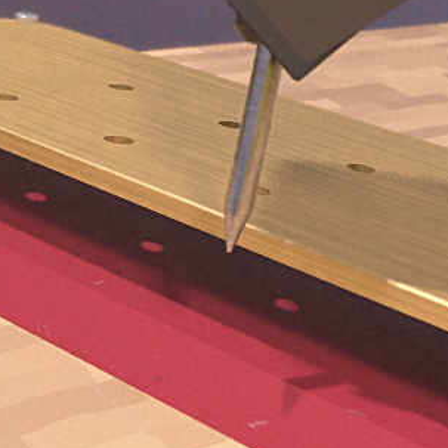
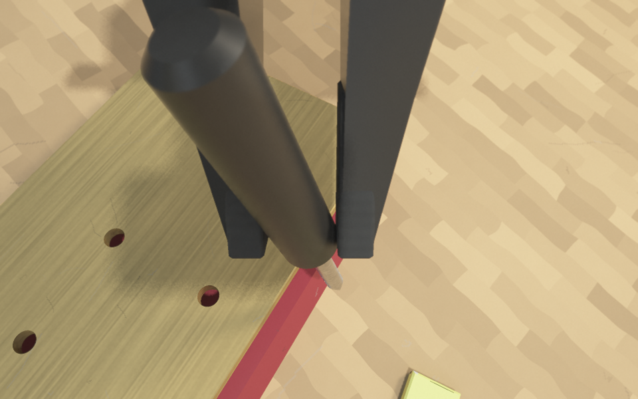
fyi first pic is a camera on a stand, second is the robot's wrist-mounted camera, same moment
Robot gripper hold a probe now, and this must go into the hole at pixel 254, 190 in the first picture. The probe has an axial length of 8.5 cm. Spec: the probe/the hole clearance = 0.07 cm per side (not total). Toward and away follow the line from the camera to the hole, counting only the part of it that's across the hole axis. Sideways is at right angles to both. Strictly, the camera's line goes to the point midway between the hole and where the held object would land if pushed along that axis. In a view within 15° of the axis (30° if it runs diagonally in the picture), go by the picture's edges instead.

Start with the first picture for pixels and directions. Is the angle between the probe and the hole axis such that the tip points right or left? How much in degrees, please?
3 deg left
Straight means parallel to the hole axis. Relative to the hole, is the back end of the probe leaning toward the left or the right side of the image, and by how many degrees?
Toward the right side, 3 degrees
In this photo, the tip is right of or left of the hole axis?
left
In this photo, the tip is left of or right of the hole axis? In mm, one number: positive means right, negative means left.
-2.4
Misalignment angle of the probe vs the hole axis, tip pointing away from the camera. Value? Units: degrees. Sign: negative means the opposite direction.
-13
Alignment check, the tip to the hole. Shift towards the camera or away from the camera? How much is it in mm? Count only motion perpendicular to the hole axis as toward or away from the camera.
34.0 mm away
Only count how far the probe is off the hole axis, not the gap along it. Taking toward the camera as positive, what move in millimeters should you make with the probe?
-34.0 mm
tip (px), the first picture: (229, 252)
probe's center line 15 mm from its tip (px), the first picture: (250, 148)
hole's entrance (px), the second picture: (208, 296)
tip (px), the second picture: (339, 289)
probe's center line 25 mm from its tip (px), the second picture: (317, 253)
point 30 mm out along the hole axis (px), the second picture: (175, 254)
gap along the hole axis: 0.2 mm
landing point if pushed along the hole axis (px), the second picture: (339, 289)
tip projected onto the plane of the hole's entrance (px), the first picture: (228, 253)
